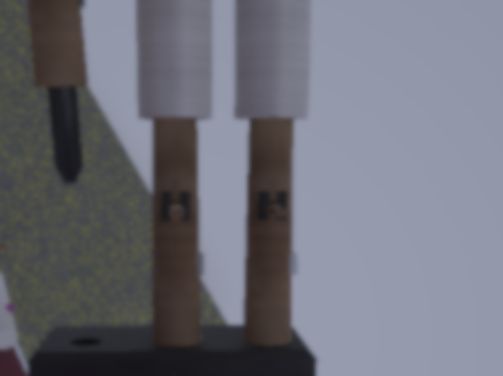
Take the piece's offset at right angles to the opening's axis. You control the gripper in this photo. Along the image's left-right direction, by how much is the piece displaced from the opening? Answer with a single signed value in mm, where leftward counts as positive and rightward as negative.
+1.5 mm
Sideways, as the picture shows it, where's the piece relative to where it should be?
Too far left
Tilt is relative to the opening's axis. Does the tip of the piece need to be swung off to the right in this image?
No.
